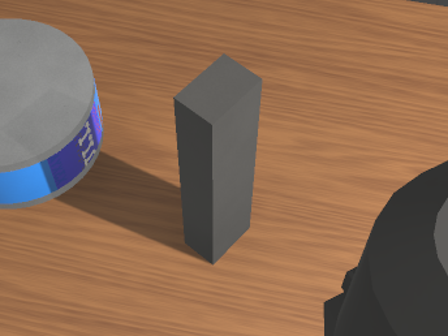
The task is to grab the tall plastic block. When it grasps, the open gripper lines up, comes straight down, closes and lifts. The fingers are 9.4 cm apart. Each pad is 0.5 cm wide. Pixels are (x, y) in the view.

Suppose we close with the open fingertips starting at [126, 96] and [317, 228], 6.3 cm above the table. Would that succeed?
Yes.
